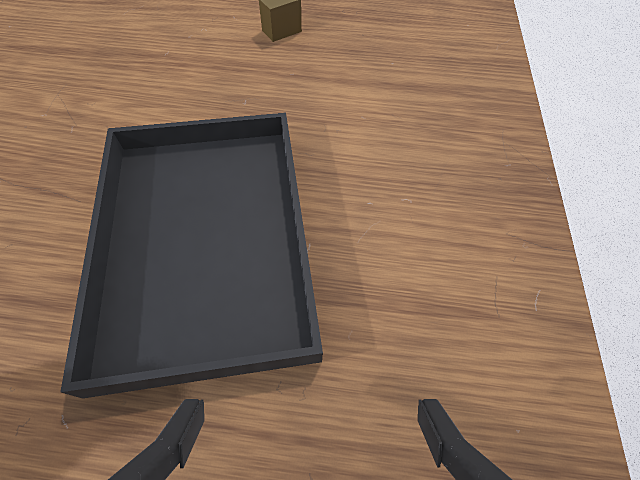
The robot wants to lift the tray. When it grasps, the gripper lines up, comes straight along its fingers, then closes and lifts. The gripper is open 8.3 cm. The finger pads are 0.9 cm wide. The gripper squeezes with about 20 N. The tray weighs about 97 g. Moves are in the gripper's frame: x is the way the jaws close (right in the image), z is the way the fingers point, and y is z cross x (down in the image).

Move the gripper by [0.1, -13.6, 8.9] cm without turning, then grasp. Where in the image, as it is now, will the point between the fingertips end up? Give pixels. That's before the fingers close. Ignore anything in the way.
[316, 90]

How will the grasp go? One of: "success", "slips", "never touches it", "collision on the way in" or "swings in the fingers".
never touches it

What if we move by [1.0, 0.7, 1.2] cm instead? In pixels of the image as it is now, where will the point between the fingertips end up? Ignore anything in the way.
[336, 408]

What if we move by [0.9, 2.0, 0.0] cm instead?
[333, 455]

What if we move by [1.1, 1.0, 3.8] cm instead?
[333, 380]

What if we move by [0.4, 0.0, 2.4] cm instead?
[320, 377]

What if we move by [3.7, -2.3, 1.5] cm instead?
[399, 339]

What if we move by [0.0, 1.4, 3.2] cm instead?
[311, 396]
